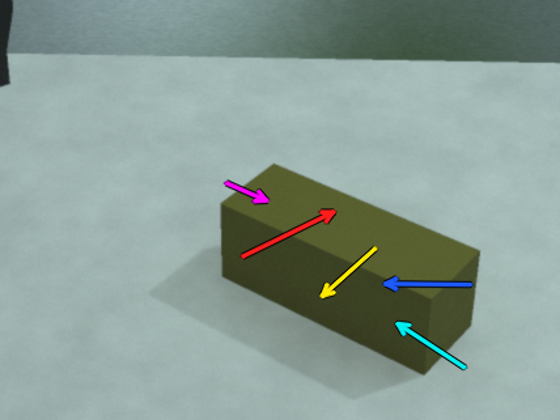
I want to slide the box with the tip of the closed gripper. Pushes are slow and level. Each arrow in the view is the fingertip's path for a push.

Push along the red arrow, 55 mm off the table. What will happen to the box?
It slides, and turns clockwise by about 30° (seen from above).

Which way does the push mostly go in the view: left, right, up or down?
right

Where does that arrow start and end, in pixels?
From (243, 256) to (333, 212)
